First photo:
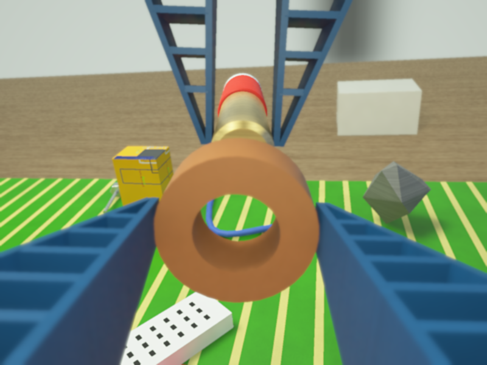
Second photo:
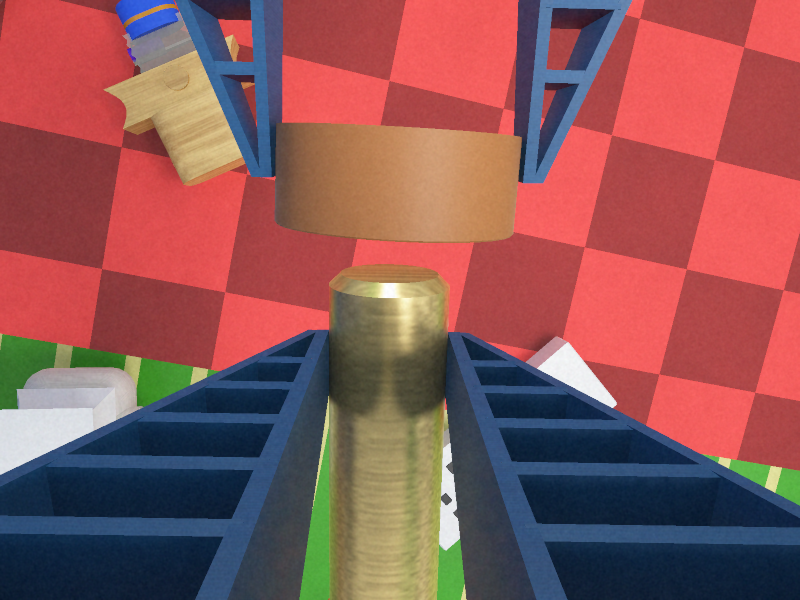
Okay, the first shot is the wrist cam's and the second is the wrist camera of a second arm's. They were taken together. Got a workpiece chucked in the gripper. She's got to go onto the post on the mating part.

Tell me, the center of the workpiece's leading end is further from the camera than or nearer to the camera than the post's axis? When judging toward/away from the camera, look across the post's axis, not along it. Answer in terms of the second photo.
Further
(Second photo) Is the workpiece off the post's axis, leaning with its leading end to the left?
Yes
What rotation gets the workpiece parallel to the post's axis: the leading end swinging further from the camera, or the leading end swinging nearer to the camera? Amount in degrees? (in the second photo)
Further, 1°
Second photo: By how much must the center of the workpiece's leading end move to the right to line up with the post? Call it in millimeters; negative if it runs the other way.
-1
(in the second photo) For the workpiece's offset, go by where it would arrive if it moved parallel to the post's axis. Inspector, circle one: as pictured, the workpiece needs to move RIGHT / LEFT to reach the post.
Left
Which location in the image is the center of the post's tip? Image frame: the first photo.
(242, 154)
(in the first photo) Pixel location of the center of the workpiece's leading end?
(238, 207)
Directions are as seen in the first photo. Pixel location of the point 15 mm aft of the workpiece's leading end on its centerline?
(236, 229)
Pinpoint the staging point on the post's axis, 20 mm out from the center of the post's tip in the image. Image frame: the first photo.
(242, 175)
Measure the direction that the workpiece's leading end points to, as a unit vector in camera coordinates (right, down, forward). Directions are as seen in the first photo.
[0.03, -0.37, 0.93]
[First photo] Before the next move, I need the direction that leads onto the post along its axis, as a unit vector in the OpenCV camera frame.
[0.00, -0.35, 0.94]
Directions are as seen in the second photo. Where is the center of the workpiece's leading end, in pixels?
(394, 226)
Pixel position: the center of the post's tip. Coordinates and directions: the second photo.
(389, 272)
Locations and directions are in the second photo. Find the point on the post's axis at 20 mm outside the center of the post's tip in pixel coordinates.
(392, 154)
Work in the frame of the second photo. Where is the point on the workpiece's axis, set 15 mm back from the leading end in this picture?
(398, 147)
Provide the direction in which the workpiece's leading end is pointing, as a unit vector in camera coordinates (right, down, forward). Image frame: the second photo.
[-0.06, 0.98, 0.21]
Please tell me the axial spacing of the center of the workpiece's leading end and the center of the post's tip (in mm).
6 mm
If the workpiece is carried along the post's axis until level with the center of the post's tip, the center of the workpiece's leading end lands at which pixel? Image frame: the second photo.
(393, 257)
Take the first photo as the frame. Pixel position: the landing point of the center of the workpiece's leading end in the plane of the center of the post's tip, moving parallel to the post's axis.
(238, 199)
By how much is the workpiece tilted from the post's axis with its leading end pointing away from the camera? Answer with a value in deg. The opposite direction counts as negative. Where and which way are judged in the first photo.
-1
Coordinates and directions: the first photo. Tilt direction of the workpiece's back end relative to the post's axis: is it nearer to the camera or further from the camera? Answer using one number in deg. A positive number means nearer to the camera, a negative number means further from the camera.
-1
